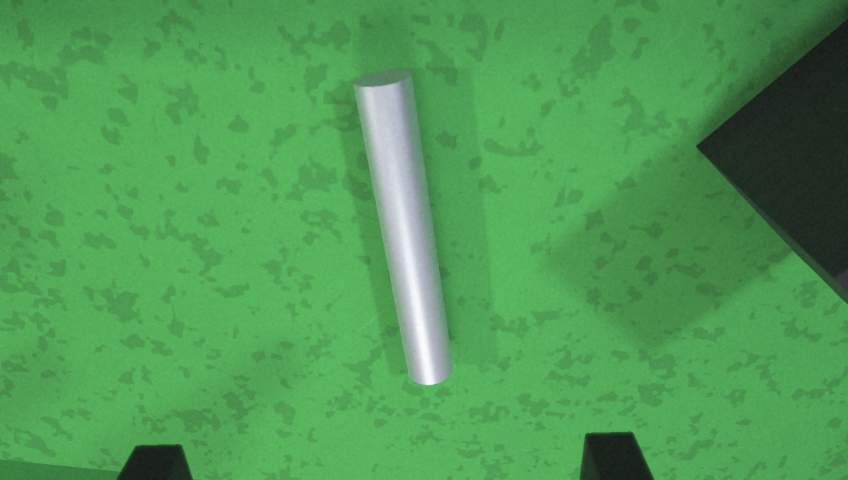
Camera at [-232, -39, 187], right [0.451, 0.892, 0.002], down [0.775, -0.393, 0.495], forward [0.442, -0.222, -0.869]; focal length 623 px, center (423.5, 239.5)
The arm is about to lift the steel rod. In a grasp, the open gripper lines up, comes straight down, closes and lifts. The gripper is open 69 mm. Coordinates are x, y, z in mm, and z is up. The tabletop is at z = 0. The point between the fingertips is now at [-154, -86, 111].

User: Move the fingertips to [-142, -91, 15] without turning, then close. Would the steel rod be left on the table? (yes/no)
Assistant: yes

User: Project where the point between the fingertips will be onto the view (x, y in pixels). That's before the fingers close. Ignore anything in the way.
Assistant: [406, 256]

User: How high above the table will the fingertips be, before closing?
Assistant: 15 mm
